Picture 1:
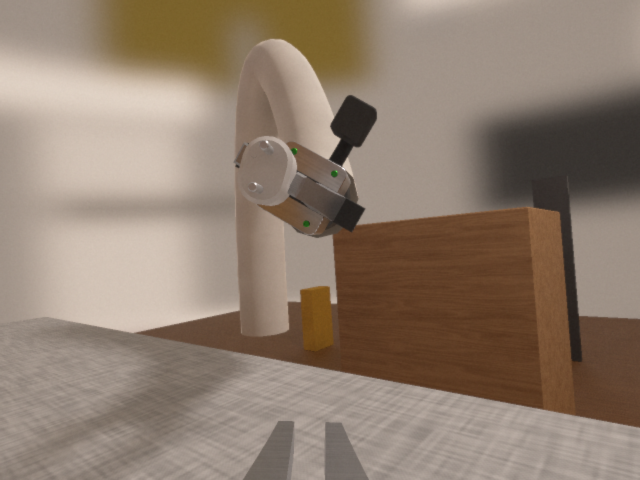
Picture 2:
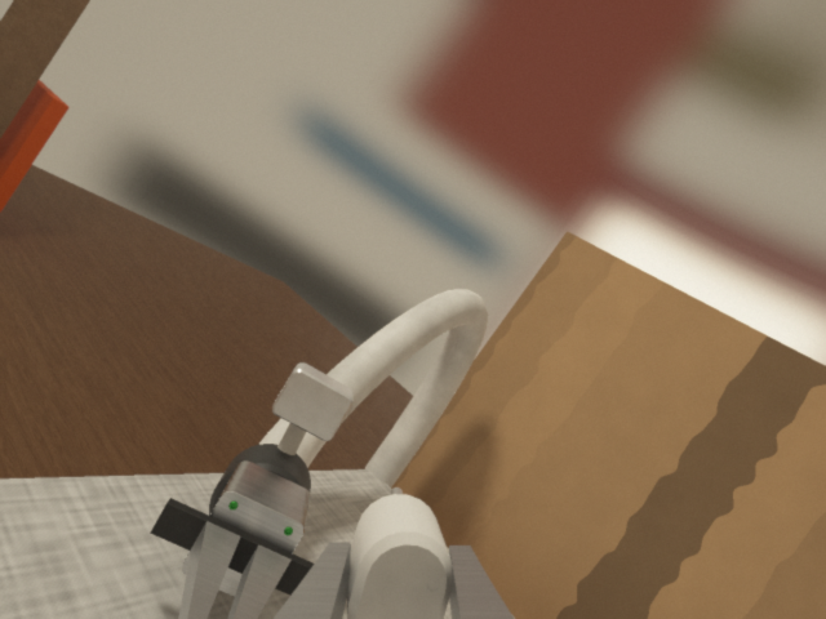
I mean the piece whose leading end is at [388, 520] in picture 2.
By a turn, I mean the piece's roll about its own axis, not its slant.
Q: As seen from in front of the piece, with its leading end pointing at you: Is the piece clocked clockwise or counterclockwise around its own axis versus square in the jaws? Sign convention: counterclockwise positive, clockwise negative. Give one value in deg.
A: 14
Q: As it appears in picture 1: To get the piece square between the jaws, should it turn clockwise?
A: yes
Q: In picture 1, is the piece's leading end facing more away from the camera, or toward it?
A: toward
